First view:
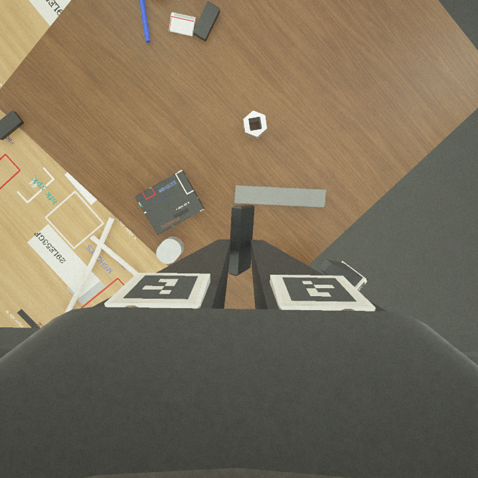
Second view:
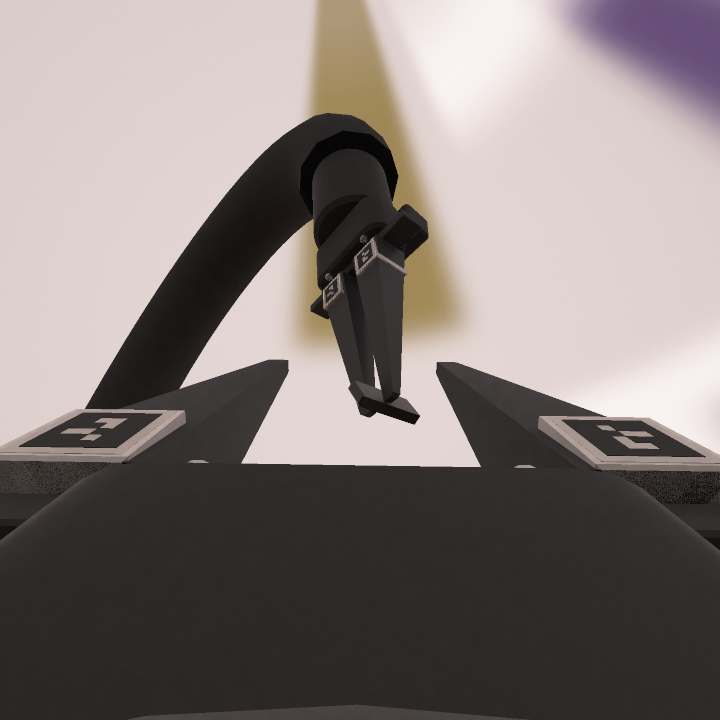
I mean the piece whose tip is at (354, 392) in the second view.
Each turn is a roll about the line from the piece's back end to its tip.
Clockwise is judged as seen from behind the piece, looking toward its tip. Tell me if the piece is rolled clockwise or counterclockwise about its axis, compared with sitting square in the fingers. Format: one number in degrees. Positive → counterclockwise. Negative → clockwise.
-27.0

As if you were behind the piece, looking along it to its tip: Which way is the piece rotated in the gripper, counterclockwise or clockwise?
clockwise
